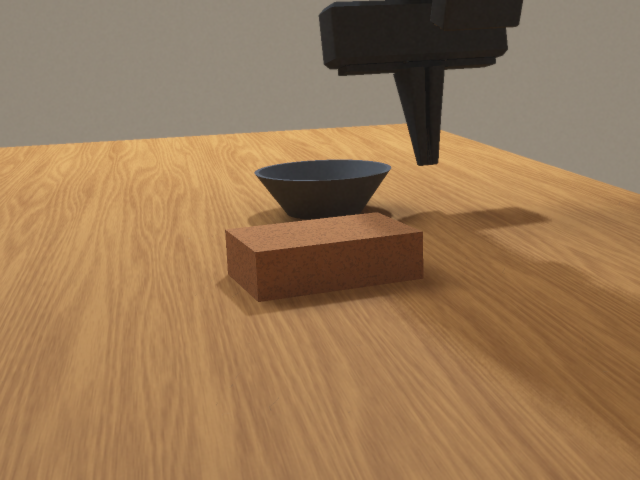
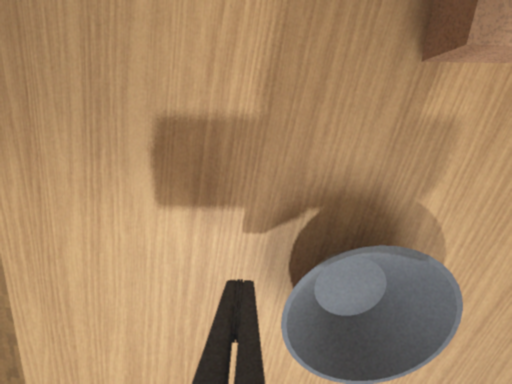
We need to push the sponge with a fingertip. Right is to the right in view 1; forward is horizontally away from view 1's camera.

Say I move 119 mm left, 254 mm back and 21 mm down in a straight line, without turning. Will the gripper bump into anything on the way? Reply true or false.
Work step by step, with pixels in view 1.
Path of the gripper's tip: (428, 165) to (264, 278)
Height above the table: 35 mm to 14 mm
After 173 mm, a finger hits the sponge at (336, 223).
Answer: true
